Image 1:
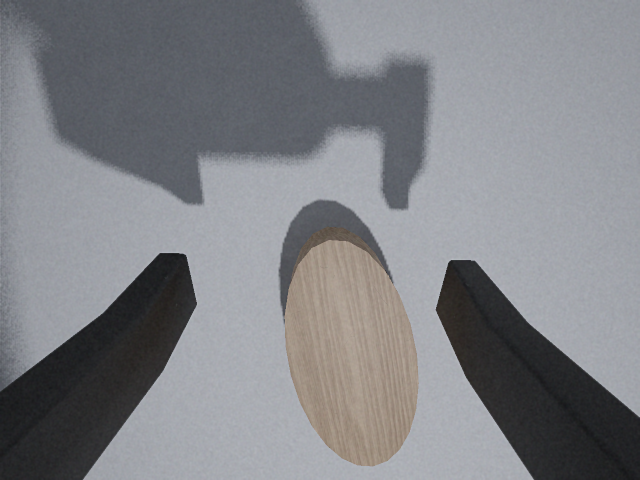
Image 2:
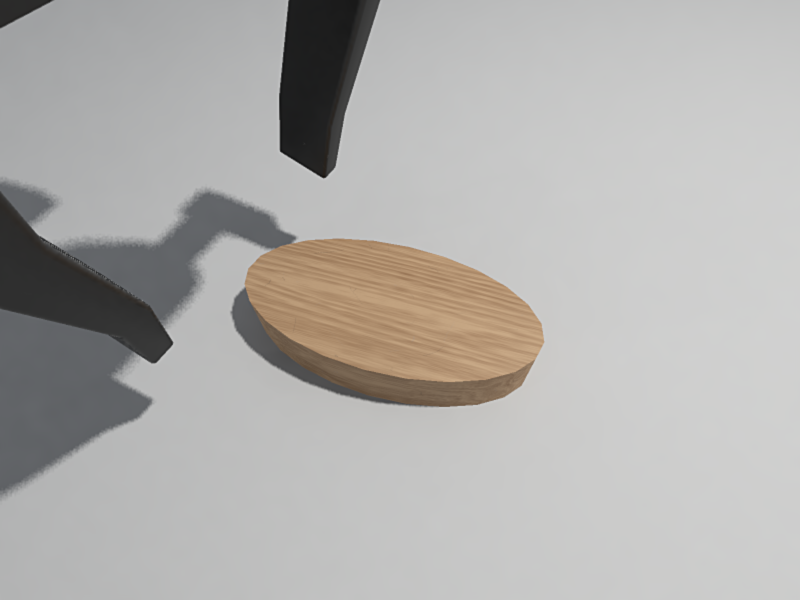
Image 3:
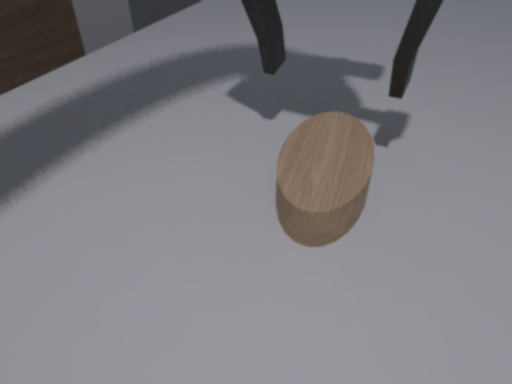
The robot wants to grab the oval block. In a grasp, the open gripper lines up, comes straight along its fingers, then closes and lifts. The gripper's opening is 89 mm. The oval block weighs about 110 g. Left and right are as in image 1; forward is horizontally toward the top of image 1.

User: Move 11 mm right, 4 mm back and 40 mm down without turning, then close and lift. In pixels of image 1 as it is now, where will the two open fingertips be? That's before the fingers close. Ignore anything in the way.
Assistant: [249, 256] and [433, 260]

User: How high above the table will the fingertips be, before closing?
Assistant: 19 mm

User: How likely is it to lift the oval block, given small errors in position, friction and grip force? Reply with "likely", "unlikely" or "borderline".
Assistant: borderline

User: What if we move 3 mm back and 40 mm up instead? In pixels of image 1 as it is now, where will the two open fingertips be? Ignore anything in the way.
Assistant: [128, 356] and [501, 364]

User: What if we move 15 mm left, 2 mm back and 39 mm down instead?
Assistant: [192, 253] and [378, 258]

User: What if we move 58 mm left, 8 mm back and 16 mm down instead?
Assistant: [67, 284] and [284, 290]

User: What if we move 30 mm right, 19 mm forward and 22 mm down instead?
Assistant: [281, 216] and [498, 222]
